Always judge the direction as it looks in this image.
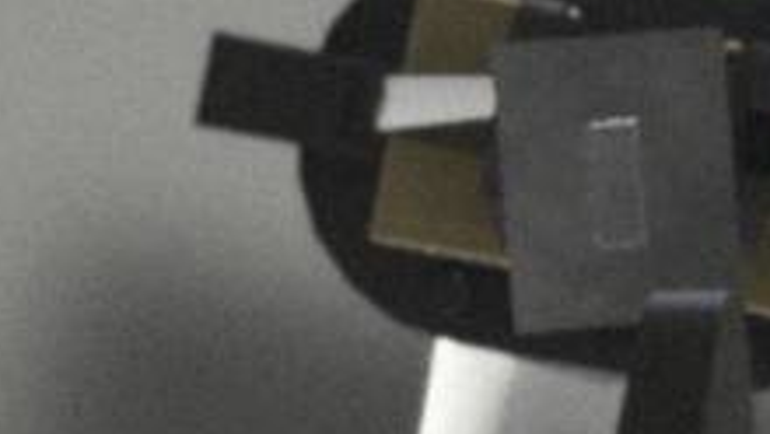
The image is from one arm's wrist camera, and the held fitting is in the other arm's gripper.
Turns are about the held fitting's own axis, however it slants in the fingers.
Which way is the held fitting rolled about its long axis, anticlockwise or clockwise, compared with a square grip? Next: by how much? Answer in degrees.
anticlockwise, 16°
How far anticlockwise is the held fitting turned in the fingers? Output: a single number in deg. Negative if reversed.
16
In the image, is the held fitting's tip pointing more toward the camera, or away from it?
toward
